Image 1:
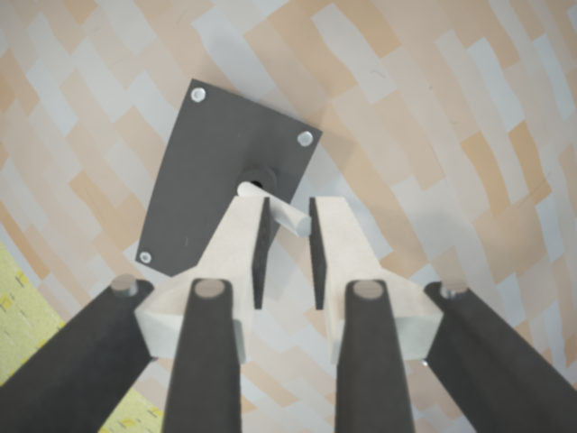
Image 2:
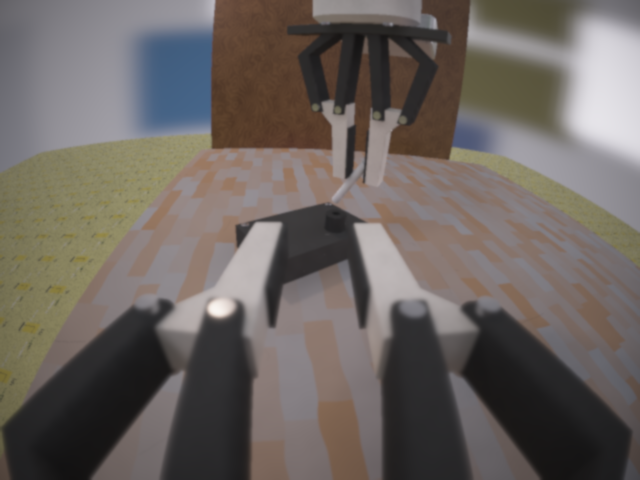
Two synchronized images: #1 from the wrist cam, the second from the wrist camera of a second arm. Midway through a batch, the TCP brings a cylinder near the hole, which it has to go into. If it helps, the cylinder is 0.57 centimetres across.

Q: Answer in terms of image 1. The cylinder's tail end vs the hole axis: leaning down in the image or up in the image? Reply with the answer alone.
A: Down
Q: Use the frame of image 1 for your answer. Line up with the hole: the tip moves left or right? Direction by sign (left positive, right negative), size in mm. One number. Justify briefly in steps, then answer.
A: Tip at (245, 189), hole at (255, 188)
Gap along the axis ≈ 8.9 mm
Pushed straight in, it lands at (248, 184)
Its miss has a component of 6.4 px left
Scale that way ≈ 2.66 px/mm
Offset = 6.4 / 2.66 = 2.4 mm
So: -2.4
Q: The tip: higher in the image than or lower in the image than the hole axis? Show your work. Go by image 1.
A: Tip at (245, 189), hole at (255, 188)
Gap along the axis ≈ 8.9 mm
Pushed straight in, it lands at (248, 184)
Its miss has a component of 4.0 px up in the image
Scale that way ≈ 2.61 px/mm
Offset = 4.0 / 2.61 = 1.5 mm
So: Higher
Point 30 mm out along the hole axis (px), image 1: (244, 212)
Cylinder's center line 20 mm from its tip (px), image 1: (273, 207)
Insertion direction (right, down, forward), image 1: [0.00, -0.31, 0.95]
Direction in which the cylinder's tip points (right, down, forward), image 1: [-0.53, -0.32, 0.78]
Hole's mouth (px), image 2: (336, 213)
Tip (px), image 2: (335, 200)
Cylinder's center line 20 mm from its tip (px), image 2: (351, 181)
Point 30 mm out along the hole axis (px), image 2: (340, 173)
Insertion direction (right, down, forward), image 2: [-0.07, 0.87, 0.49]
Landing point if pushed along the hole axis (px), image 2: (334, 211)
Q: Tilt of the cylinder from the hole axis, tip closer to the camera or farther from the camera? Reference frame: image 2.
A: Farther
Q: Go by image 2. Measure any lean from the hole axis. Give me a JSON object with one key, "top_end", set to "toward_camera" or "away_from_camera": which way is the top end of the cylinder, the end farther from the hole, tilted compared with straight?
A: {"top_end": "toward_camera"}
